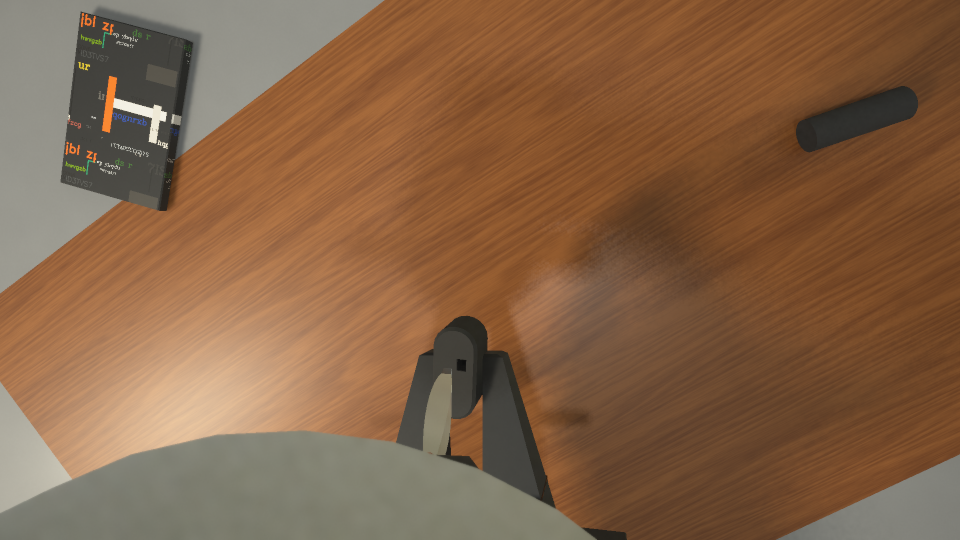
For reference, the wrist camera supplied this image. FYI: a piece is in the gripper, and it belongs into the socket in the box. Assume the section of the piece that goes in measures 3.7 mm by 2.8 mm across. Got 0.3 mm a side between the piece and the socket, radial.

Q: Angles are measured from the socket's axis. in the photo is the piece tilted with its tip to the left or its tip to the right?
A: left
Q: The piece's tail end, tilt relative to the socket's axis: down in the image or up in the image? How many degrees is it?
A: 5° down
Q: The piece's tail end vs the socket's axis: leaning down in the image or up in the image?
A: Down
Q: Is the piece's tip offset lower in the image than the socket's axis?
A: No
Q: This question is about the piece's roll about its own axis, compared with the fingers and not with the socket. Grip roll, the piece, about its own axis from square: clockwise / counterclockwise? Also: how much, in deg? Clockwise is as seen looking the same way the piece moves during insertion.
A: 0°
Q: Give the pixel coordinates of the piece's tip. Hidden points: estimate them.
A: [447, 372]
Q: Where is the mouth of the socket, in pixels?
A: [461, 365]
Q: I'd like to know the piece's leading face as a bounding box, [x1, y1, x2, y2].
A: [443, 367, 451, 378]
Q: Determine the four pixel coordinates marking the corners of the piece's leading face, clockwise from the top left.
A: [443, 367], [451, 367], [451, 378], [443, 377]
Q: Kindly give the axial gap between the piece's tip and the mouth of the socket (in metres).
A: 0.011
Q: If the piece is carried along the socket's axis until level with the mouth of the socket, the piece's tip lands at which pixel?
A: [457, 361]
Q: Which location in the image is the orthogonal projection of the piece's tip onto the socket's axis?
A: [451, 377]
